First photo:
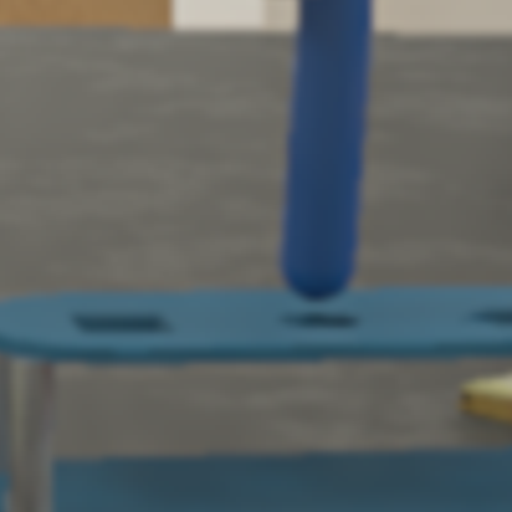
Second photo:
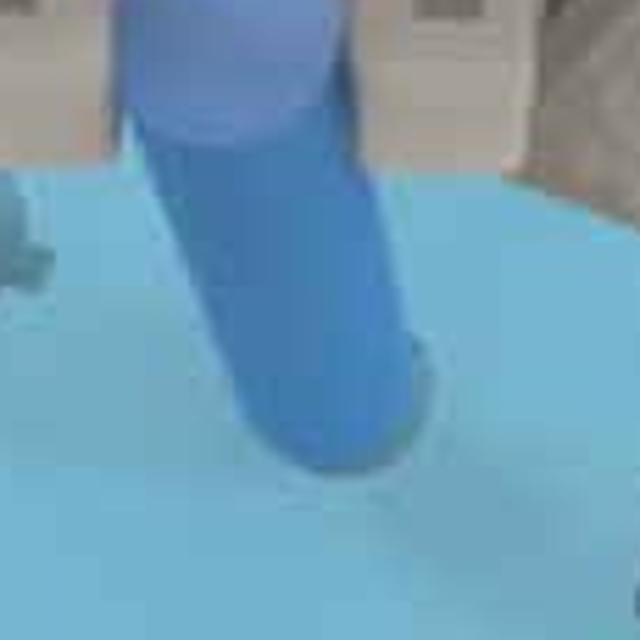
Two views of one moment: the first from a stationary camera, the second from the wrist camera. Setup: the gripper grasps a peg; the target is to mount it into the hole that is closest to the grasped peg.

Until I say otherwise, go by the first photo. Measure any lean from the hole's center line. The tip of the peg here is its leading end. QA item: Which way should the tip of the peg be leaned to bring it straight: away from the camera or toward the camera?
The tip should be leaned 1.7° away from the camera.

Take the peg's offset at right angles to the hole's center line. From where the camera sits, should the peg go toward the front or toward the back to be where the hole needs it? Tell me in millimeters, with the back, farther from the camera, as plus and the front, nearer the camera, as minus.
-1 mm

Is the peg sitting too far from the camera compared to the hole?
Yes

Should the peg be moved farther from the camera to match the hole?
No

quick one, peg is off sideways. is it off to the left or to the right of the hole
to the left

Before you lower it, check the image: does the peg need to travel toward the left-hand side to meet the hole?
No

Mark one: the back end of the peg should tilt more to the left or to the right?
left

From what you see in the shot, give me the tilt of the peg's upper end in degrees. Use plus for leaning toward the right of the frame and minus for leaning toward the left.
2.5°
